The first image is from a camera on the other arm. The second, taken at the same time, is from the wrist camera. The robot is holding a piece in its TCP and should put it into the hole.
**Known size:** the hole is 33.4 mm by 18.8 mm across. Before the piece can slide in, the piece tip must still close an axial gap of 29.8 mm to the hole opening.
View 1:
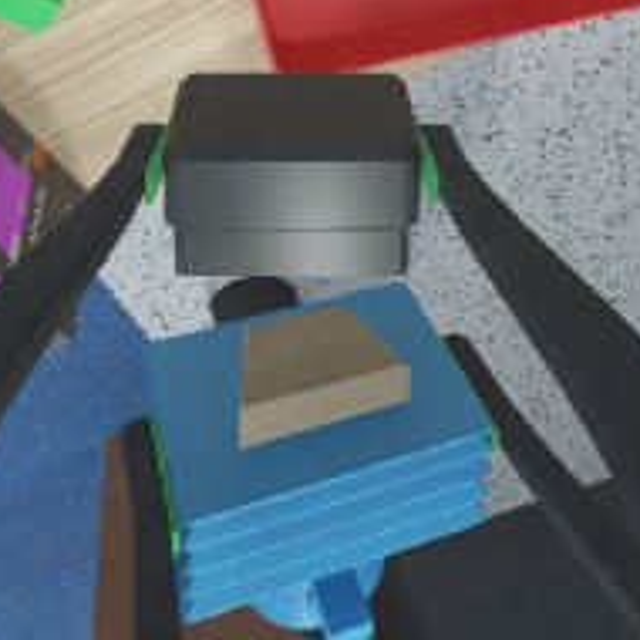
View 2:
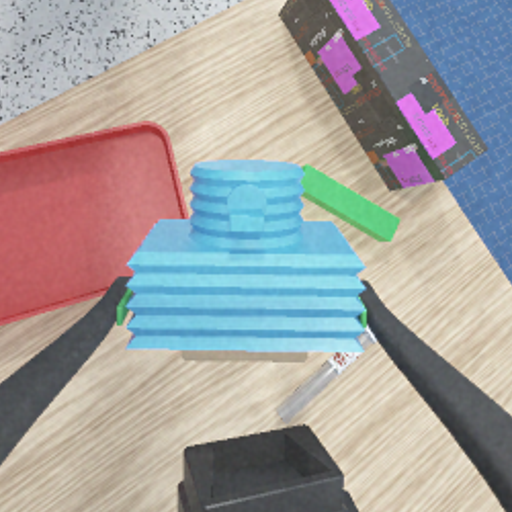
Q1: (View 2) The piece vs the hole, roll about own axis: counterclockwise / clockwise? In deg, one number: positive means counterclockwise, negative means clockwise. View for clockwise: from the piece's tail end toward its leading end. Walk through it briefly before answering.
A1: Across its leading end, its midline runs from (189,345) to (299,346)
Matched to the hole, that would run from (190,353) to (295,339)
So it's rolled about 18° clockwise
Answer: -18
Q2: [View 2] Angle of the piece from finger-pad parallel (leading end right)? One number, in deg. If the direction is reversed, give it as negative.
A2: 0
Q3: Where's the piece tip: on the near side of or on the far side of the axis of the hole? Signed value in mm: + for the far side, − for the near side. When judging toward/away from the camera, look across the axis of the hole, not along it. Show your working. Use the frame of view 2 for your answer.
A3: View 2: leading end at (244,346), hole at (261,460)
View 1: leading end at (310,348), hole at (292,229)
Let g be the gap along the axis, d the offset away from view 2's camera, and s the offset to the right in view 2
s ≈ -5.0 mm
In view 2 it looks 26.4 mm out along the axis: 0.83 g + 0.56 d + 0.01 s = 26.4
In view 1 it looks 20.8 mm out along the axis: 0.8 g - 0.57 d + 0.2 s = 20.8
Solving: g = 29.6 mm, d = 3.3 mm
Answer: 3.3
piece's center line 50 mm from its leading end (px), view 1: (308,554)
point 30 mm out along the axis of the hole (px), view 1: (291,369)
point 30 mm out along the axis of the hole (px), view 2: (262,351)
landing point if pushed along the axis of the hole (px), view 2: (243,452)
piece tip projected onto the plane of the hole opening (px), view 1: (312,212)
